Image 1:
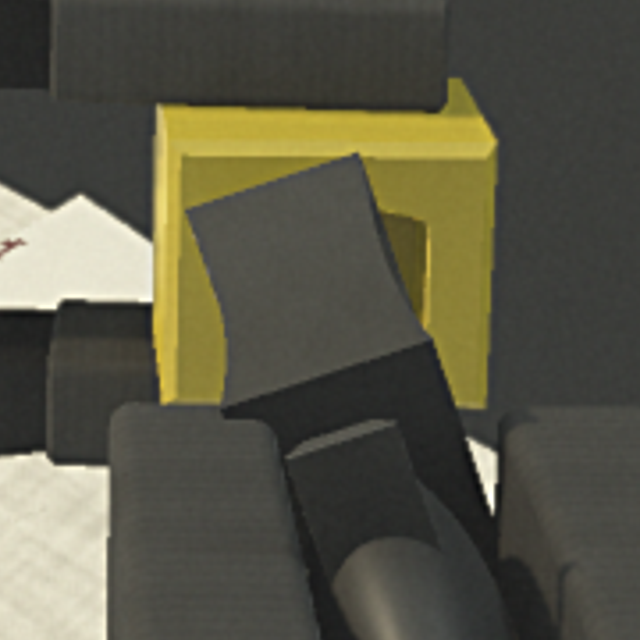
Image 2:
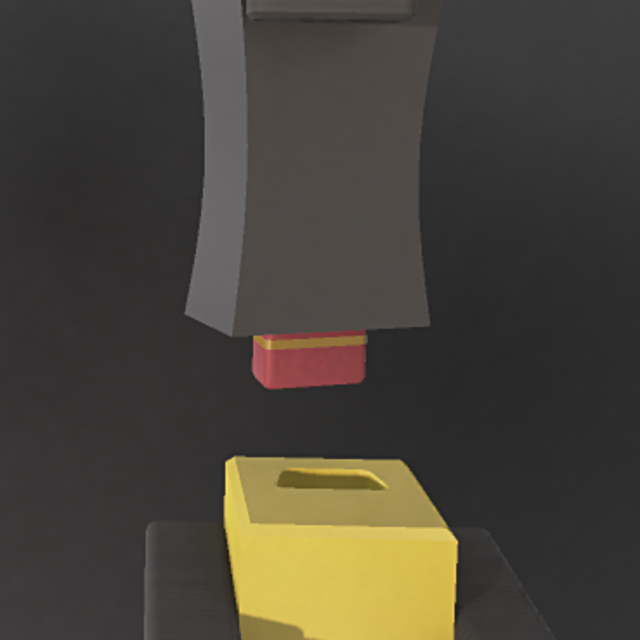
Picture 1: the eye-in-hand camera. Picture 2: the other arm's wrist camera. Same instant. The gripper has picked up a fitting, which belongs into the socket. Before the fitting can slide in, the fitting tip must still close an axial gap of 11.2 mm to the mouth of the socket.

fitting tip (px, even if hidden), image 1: (313, 293)
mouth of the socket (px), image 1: (380, 282)
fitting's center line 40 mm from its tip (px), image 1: (402, 598)
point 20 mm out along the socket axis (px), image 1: (424, 403)
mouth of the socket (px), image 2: (328, 478)
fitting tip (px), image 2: (303, 379)
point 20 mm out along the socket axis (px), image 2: (334, 276)
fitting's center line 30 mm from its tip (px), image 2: (313, 52)
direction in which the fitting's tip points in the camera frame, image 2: [-0.01, 0.99, 0.11]
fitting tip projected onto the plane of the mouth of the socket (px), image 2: (299, 496)
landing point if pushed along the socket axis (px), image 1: (295, 232)
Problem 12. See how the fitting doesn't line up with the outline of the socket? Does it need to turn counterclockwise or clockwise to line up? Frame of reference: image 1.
clockwise
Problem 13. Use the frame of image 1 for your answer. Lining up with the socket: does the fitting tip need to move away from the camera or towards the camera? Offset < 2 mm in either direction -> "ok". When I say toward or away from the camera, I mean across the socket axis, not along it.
away
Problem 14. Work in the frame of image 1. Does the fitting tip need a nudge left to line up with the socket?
no
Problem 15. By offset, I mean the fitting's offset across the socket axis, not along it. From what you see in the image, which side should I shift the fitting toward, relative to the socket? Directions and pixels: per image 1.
The right
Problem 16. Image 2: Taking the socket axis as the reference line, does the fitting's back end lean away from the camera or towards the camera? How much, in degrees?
0 degrees
